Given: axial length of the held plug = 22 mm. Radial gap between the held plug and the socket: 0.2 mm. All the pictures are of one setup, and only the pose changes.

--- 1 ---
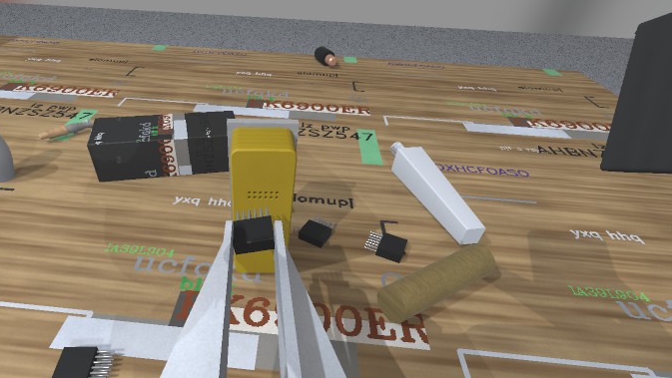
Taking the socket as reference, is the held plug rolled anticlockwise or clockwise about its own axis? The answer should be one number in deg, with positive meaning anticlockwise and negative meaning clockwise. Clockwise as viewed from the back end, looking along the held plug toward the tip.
11
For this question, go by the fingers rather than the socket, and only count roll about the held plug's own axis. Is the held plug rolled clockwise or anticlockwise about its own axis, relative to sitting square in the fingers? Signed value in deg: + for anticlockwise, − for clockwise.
10
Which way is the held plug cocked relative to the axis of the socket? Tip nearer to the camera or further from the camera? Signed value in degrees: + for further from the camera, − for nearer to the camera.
-1
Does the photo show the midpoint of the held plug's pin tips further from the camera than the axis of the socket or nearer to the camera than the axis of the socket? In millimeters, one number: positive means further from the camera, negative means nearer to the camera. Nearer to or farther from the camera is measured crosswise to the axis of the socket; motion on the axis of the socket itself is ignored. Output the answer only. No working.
2
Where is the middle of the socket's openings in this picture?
(263, 195)
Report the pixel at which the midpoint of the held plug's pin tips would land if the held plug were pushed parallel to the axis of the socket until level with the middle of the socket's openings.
(252, 198)
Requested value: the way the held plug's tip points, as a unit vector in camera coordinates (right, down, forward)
[-0.05, -0.70, 0.71]

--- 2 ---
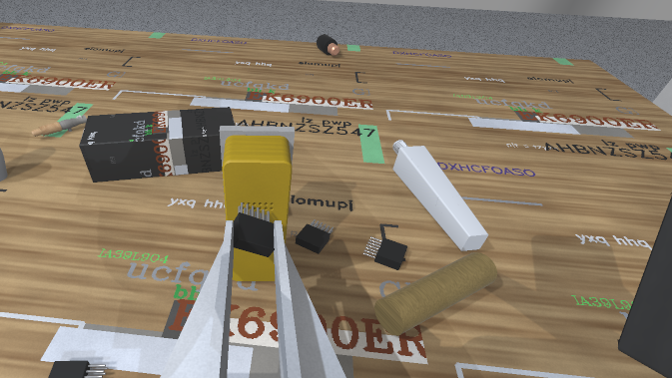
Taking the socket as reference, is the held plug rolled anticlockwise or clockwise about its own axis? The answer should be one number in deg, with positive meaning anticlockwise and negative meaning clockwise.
-25
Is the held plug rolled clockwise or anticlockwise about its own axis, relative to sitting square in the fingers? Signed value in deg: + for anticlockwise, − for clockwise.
-25
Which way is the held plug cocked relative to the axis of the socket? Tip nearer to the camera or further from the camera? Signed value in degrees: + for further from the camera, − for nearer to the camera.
-6
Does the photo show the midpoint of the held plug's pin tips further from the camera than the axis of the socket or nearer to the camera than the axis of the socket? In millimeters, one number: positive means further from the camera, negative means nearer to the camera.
0
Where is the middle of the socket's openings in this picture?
(257, 206)
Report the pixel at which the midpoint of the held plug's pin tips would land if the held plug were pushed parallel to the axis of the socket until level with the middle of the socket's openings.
(253, 205)
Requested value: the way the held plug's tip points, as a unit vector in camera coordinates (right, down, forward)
[-0.02, -0.78, 0.62]

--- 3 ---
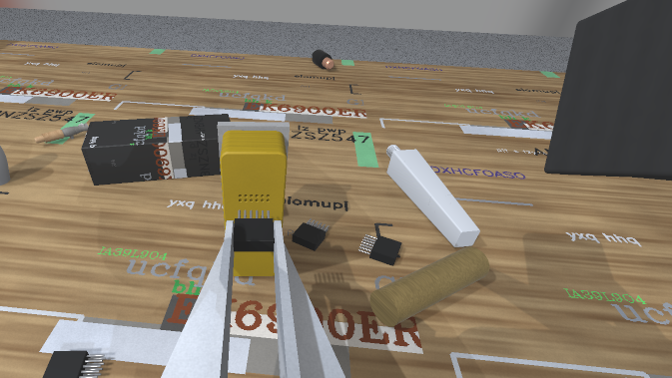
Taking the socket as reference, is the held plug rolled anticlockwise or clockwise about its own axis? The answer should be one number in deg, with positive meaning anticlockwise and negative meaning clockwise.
0
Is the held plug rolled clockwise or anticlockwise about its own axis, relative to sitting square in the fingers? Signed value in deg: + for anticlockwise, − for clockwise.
0
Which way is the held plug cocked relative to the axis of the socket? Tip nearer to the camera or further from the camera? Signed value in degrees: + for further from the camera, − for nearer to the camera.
1
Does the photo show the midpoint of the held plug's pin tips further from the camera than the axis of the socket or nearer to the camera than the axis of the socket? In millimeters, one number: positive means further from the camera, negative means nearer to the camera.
2
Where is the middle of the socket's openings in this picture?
(254, 198)
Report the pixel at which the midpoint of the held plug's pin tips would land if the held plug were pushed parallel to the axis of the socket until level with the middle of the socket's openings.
(253, 201)
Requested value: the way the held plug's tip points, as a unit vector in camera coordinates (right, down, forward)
[-0.03, -0.67, 0.74]

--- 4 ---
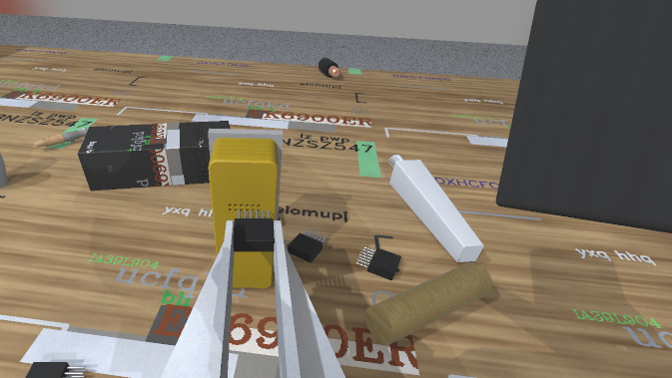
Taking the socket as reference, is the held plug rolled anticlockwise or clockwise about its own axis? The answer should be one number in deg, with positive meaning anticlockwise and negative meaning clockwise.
0
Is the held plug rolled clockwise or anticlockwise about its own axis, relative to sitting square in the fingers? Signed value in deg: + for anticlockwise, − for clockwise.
0
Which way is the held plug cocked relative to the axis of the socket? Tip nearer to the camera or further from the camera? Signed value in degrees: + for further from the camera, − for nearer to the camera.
0
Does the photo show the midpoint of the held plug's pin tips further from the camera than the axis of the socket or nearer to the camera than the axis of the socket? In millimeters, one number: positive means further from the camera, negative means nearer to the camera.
2
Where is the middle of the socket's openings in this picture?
(244, 208)
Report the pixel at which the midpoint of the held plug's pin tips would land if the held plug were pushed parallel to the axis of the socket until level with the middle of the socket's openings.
(253, 211)
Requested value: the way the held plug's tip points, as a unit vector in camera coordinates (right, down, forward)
[-0.03, -0.67, 0.74]

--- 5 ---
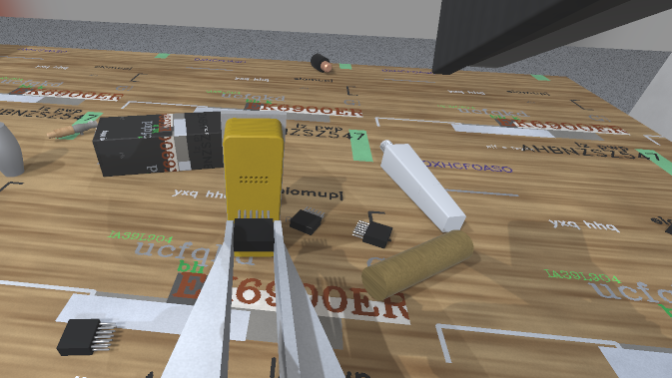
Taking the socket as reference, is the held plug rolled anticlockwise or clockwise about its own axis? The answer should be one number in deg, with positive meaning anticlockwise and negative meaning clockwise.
0
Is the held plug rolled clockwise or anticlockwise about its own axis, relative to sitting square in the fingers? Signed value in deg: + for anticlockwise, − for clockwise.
0
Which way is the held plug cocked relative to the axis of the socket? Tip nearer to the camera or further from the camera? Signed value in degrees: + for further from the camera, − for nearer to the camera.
0
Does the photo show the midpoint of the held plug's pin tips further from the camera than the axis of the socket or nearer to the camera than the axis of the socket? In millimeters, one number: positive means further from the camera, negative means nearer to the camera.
0
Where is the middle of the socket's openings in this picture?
(253, 180)
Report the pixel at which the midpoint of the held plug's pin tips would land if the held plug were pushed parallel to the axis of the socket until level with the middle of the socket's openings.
(253, 180)
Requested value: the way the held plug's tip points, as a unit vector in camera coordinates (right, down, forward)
[-0.03, -0.67, 0.74]

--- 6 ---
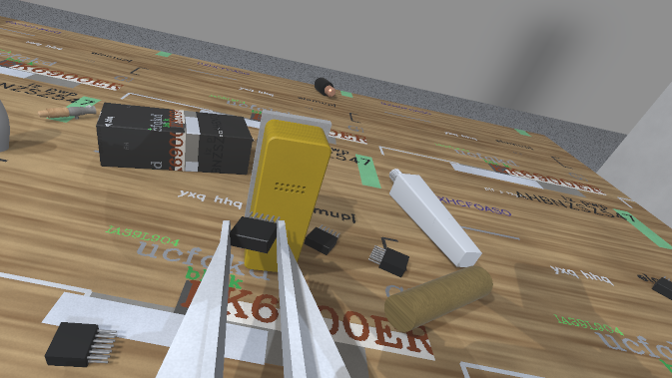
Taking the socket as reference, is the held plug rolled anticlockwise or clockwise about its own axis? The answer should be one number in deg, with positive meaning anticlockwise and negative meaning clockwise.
9
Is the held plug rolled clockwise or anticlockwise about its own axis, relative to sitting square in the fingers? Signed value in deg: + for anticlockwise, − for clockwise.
-1
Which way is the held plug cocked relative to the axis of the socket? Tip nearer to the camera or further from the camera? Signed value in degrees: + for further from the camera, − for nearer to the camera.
7
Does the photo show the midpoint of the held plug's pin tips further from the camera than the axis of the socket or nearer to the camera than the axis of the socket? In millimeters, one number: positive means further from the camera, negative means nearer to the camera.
6
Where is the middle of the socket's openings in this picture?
(290, 188)
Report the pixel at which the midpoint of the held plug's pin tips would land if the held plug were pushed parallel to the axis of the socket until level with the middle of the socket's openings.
(264, 201)
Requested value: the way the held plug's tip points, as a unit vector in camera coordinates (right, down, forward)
[0.31, -0.54, 0.79]

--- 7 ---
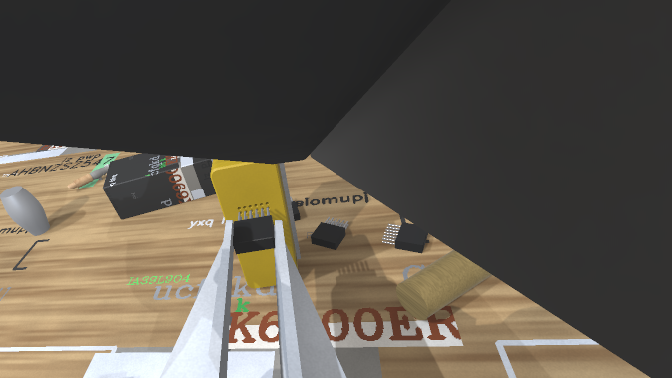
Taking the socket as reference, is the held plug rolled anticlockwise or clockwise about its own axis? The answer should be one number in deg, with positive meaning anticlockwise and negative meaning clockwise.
0
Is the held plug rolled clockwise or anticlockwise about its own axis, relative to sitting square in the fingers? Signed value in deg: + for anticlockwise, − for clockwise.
12
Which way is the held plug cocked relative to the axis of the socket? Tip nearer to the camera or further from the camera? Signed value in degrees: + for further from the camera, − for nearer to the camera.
0
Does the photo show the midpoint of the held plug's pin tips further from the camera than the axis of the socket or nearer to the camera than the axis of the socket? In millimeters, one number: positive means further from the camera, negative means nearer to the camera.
0
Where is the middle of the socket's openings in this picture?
(253, 208)
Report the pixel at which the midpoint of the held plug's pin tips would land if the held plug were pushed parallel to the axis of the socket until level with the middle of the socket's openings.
(253, 208)
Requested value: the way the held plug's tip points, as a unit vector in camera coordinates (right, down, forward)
[-0.03, -0.67, 0.74]

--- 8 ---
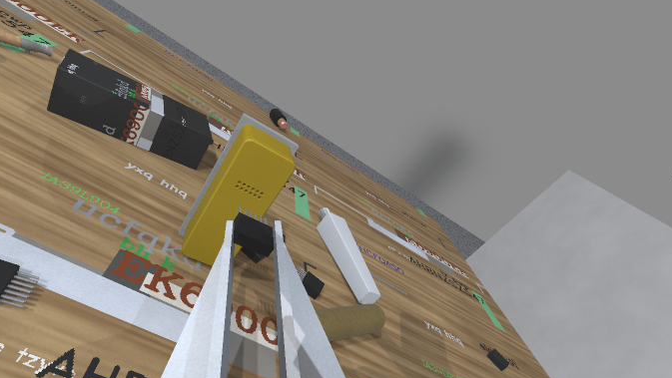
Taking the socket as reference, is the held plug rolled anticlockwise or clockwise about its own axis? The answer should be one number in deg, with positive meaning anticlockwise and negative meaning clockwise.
0
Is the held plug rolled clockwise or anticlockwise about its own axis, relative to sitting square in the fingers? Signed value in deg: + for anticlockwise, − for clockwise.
-30
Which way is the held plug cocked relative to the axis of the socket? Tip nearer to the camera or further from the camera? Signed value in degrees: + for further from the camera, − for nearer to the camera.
0
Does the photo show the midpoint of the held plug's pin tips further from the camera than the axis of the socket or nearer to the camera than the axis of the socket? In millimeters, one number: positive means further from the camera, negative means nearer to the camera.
0
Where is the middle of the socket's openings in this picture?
(249, 190)
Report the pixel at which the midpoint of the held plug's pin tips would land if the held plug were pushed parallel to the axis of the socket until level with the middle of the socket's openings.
(249, 190)
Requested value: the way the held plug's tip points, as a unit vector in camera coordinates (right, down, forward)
[-0.08, -0.61, 0.79]
